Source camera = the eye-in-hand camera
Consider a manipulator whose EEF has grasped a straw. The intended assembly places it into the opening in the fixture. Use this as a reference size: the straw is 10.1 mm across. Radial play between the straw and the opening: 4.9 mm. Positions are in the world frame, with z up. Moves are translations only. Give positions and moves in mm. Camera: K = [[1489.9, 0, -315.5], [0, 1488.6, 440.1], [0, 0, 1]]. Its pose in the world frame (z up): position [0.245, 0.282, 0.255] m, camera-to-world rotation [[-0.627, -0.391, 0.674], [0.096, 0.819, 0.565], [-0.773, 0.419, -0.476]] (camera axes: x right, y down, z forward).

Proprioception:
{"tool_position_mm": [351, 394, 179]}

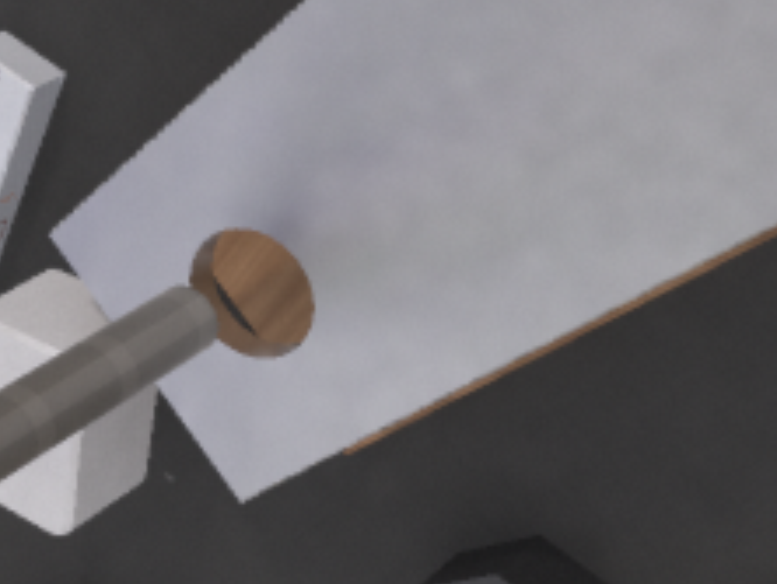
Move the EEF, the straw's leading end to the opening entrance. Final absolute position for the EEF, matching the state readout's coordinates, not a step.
[348, 393, 169]
